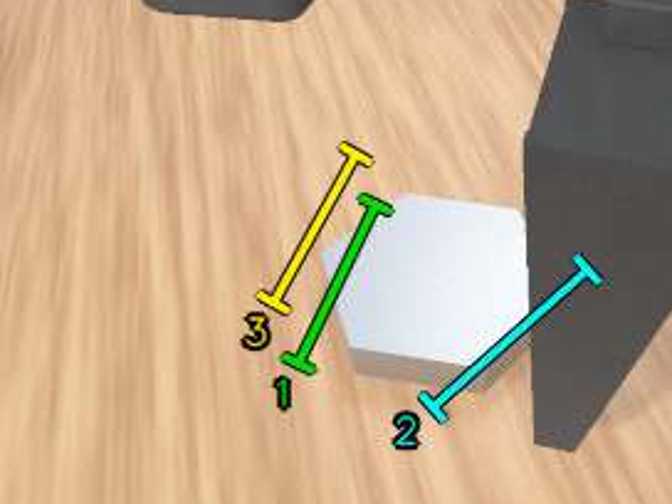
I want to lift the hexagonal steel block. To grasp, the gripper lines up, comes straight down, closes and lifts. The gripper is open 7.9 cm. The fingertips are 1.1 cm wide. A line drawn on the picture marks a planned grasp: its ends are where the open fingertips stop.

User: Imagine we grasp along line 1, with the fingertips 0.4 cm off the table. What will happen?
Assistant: A finger catches its edge, and pushes it aside.
